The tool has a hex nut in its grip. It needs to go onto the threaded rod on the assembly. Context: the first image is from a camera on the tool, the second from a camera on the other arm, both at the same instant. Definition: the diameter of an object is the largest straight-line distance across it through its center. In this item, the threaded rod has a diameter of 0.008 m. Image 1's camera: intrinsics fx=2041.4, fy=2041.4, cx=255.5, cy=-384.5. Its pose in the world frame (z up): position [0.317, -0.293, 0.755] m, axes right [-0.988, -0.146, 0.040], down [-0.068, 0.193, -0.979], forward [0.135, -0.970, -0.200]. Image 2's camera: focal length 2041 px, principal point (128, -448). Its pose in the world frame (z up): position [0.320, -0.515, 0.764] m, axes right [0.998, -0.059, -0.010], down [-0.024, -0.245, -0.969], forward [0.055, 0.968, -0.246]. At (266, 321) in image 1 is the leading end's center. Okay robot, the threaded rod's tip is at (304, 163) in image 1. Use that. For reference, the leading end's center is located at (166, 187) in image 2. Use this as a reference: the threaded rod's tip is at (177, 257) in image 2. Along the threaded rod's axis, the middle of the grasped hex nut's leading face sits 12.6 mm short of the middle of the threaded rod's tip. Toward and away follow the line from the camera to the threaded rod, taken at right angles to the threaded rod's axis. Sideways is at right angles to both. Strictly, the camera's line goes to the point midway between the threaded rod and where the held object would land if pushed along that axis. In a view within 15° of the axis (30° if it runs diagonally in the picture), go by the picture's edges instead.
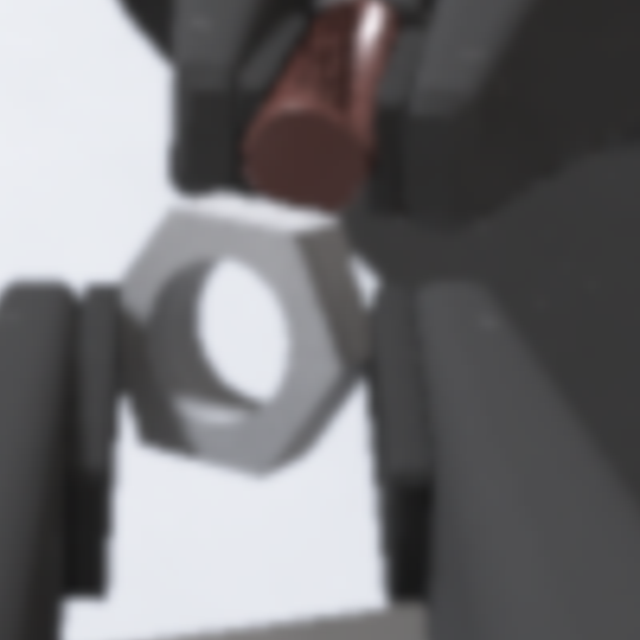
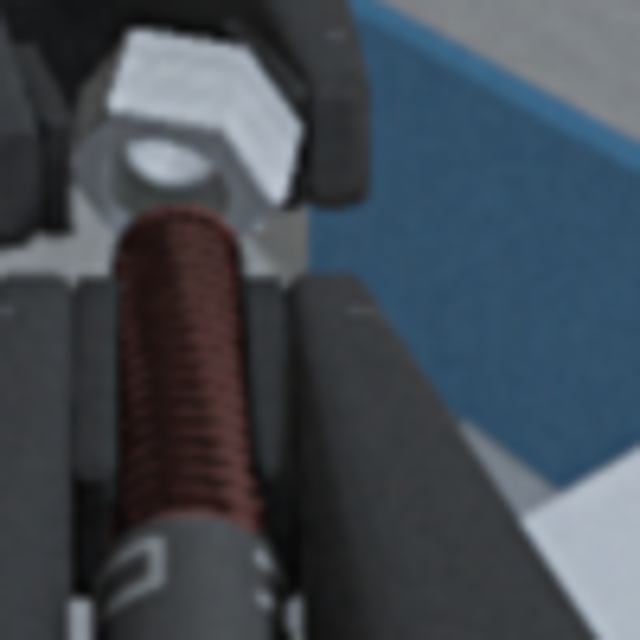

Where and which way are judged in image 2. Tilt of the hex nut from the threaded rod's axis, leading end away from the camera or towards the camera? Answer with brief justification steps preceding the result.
Leading end at (166, 187)
10 mm back along its center line: (200, 71)
If it were straight, that would be at (164, 97)
The difference has a component of 30.8 px towards the camera
At about 12.63 px/mm, that's 30.8 / 12.63 = 2.4 mm
Its back end leans asin(2.4 / 10) = 14° that way, so its leading end points away from the camera
Final answer: Away

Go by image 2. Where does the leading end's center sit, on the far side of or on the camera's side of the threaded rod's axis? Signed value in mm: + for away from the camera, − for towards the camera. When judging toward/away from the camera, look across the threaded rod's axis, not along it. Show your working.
Image 2: leading end at (166, 187), threaded rod at (177, 257)
Image 1: leading end at (266, 321), threaded rod at (304, 163)
Let g be the gap along the axis, d the offset away from image 2's camera, and s the offset to the right in image 2
s ≈ -0.5 mm
In image 2 it looks 4.2 mm out along the axis: 0.61 g - 0.79 d = 4.2
In image 1 it looks 8.7 mm out along the axis: 0.4 g + 0.86 d + 0.31 s = 8.7
Solving: g = 12.6 mm, d = 4.4 mm
Final answer: 4.4

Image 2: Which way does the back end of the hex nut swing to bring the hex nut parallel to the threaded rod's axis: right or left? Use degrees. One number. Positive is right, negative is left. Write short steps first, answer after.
Leading end at (166, 187)
10 mm back along its center line: (200, 71)
If it were straight, that would be at (164, 97)
The difference has a component of 37.1 px right
At about 14.65 px/mm, that's 37.1 / 14.65 = 2.5 mm
Its back end leans asin(2.5 / 10) = 14° that way, so its leading end points left
Final answer: -14
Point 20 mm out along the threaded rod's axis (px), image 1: (237, 303)
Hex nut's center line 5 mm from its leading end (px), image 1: (229, 335)
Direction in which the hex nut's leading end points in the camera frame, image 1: [0.42, 0.17, 0.89]
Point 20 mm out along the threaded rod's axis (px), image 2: (170, 62)
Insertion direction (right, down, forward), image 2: [0.00, 0.32, -0.95]
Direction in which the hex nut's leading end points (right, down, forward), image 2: [-0.24, 0.54, -0.80]
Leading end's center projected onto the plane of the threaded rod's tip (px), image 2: (170, 321)
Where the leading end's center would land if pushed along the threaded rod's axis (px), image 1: (306, 232)
